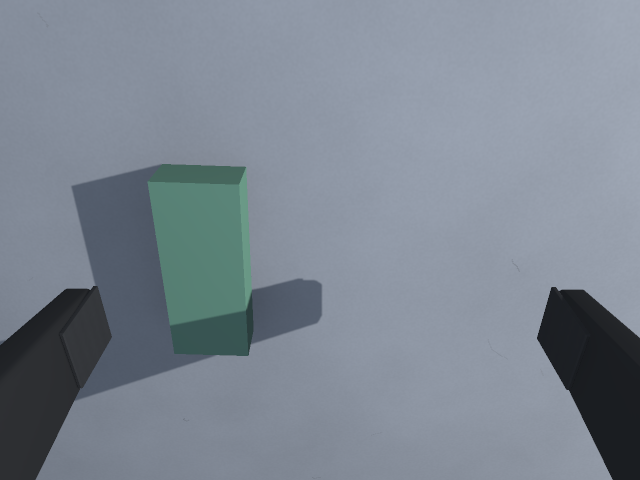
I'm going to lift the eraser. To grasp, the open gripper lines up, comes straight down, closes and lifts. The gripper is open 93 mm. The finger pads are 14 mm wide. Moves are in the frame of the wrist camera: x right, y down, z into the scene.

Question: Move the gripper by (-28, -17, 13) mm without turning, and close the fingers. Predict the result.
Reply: It's held firmly, and lifts cleanly.
